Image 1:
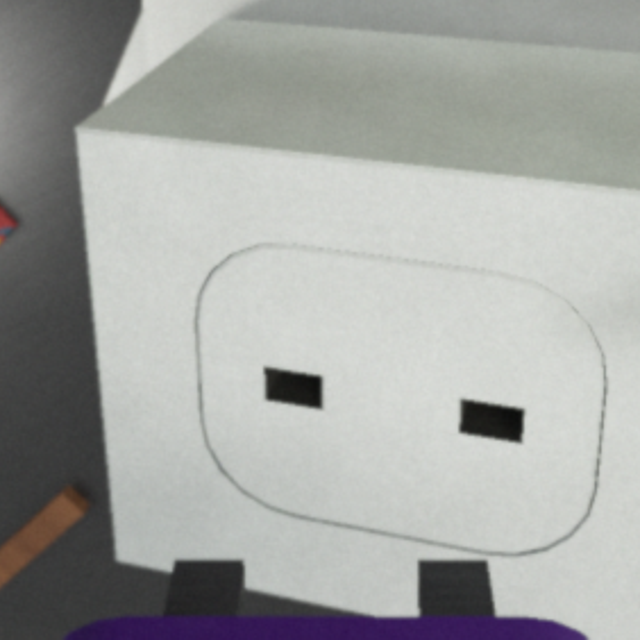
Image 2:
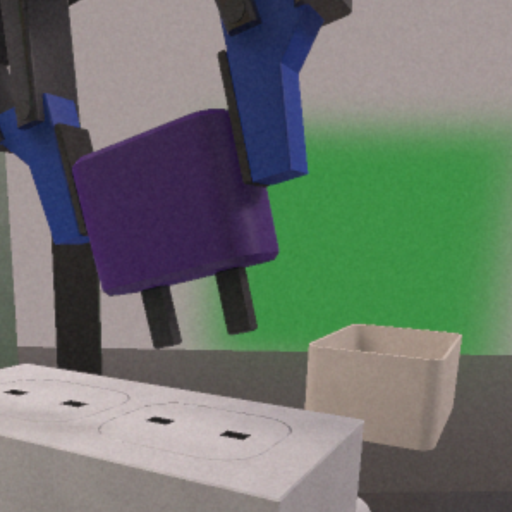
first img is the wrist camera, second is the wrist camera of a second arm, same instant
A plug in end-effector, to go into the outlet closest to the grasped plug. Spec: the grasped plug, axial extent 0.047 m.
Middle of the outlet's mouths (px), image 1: (390, 404)
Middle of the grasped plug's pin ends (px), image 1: (331, 572)
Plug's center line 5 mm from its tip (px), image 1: (330, 614)
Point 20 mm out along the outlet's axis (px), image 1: (339, 533)
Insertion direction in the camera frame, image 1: [0.26, -0.35, 0.90]
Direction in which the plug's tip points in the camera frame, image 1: [0.00, -0.34, 0.94]
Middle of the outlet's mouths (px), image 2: (196, 427)
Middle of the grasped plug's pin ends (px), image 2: (204, 339)
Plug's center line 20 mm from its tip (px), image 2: (186, 258)
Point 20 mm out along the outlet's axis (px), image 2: (197, 349)
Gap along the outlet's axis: 22.0 mm
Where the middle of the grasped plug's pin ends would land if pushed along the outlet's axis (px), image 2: (203, 424)
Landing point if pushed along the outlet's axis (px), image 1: (387, 425)

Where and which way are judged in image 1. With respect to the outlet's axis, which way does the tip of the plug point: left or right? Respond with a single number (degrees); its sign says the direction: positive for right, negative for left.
-14

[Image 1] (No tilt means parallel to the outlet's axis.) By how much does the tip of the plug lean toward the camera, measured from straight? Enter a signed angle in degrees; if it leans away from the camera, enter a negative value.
-6°

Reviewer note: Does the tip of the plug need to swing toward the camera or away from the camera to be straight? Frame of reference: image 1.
The tip needs to swing 6° toward the camera.

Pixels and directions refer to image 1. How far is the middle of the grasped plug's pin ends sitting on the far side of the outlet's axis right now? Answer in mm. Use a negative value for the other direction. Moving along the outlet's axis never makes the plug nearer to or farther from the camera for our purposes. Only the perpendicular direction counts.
2.7

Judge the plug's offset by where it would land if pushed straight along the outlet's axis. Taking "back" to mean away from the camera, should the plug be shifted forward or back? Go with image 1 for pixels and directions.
forward

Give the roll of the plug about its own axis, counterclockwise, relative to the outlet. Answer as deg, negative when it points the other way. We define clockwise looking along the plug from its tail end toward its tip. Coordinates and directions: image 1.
0
